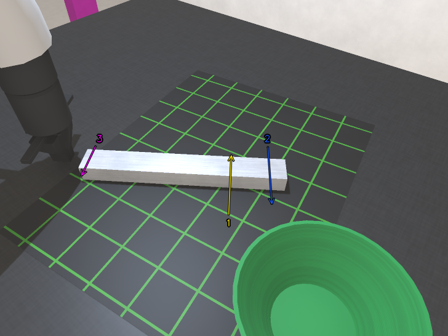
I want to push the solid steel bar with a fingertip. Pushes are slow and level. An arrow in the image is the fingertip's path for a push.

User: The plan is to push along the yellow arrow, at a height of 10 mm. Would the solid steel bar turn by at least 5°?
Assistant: Yes
